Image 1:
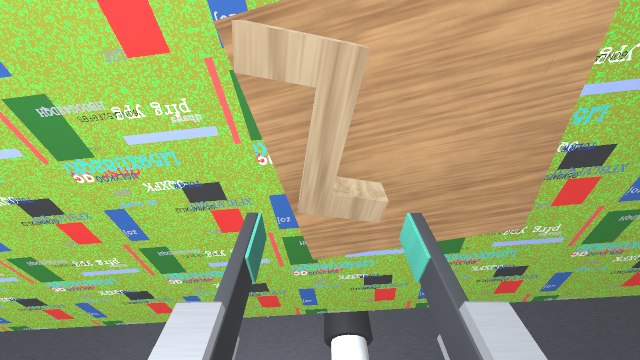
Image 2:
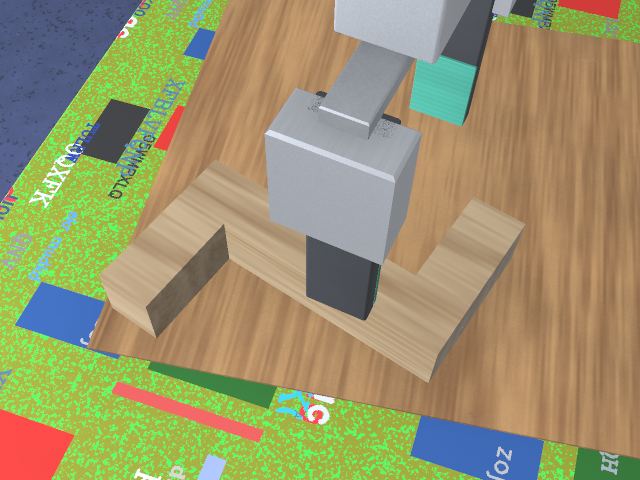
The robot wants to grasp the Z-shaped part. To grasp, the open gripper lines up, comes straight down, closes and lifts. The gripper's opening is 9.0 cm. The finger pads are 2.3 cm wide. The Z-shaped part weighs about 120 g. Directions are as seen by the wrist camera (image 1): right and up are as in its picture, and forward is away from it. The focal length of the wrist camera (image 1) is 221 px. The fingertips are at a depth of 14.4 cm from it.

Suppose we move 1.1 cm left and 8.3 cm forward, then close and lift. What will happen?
A finger hits the Z-shaped part on the way in.
